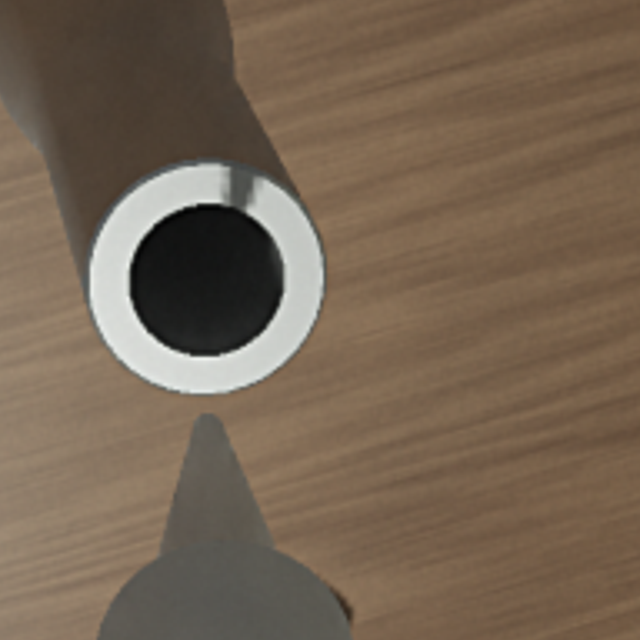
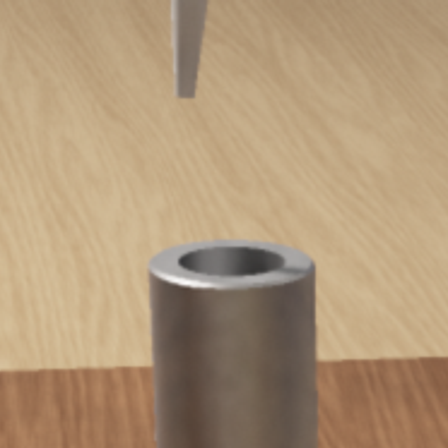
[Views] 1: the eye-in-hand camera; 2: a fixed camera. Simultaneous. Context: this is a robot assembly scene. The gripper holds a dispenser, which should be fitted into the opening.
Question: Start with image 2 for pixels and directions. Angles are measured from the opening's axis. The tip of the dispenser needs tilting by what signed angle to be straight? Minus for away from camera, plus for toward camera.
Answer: -5°

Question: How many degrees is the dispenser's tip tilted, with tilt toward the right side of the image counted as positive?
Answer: -5°

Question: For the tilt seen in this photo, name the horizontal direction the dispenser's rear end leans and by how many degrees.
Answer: Right, 5°

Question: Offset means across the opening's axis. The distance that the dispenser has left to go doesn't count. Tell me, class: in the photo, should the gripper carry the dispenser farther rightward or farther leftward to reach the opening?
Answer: It should carry it farther rightward.

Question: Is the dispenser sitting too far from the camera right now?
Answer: Yes

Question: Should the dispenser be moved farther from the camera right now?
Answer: No
